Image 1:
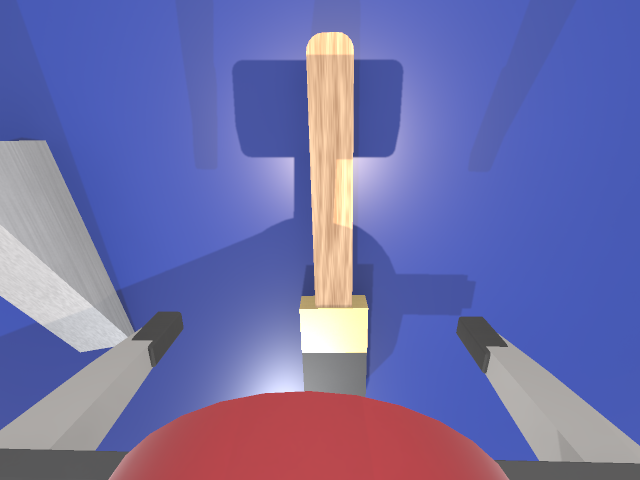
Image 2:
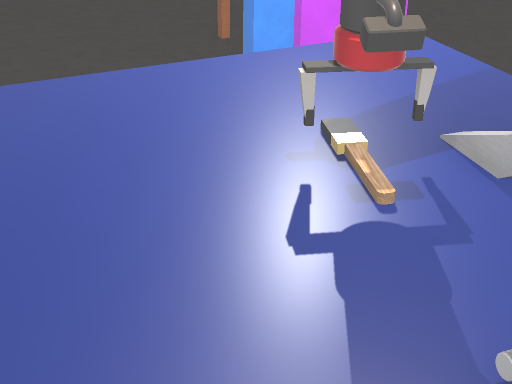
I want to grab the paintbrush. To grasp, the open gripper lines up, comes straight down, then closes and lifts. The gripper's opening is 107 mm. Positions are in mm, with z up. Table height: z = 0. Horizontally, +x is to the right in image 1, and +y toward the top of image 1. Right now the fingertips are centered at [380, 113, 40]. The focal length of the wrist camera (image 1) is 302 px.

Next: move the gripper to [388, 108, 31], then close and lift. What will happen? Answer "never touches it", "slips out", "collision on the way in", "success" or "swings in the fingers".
never touches it

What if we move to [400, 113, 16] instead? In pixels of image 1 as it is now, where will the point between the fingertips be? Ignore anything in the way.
[363, 292]

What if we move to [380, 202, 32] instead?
[319, 70]

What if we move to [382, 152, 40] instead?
[323, 225]

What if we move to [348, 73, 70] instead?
[223, 473]

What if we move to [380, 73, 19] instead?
[320, 366]
